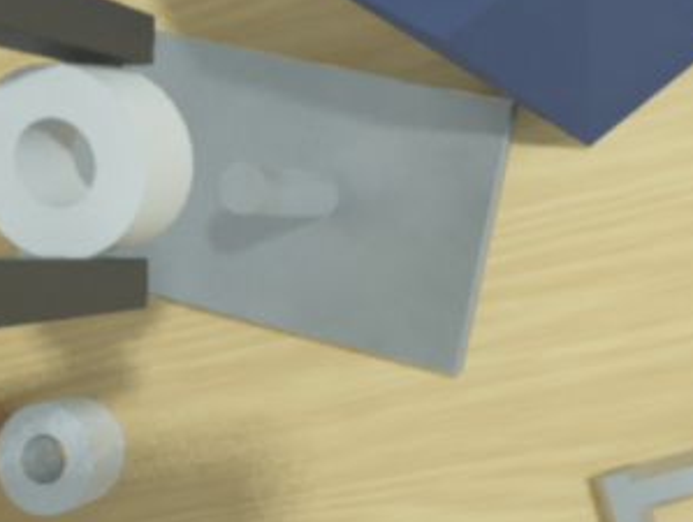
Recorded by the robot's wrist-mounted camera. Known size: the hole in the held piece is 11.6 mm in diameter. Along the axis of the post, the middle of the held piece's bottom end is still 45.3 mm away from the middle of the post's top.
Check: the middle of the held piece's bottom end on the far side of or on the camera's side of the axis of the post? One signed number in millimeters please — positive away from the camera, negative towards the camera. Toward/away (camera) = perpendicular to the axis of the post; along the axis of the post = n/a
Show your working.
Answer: Leading end at (110,156), post at (242,187)
Gap along the axis ≈ 45.3 mm
Pushed straight on, it lands at (277,179)
Its miss has a component of 33.4 px towards the camera
Scale that way ≈ 4.92 px/mm
Offset = 33.4 / 4.92 = 6.8 mm
Final answer: -6.8
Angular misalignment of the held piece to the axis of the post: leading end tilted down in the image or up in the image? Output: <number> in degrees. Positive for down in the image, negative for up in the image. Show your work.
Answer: Leading end at (110,156)
10 mm back along its center line: (59,162)
If it were straight, that would be at (56,149)
The difference has a component of 12.5 px down in the image
At about 7.84 px/mm, that's 12.5 / 7.84 = 1.6 mm
Its rear end leans asin(1.6 / 10) = 9° that way, so its leading end points up in the image
Final answer: -9
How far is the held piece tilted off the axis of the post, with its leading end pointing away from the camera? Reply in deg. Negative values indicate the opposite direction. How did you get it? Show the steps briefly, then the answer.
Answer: Leading end at (110,156)
10 mm back along its center line: (59,162)
If it were straight, that would be at (56,149)
The difference has a component of 3.2 px towards the camera
At about 6.84 px/mm, that's 3.2 / 6.84 = 0.5 mm
Its rear end leans asin(0.5 / 10) = 3° that way, so its leading end points away from the camera
Final answer: +3
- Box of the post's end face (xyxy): [218, 161, 266, 213]
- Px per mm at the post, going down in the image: 5.4
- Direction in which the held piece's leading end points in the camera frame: [0.16, -0.15, 0.97]
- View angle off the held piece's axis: 36°
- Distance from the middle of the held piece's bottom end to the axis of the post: 7.2 mm
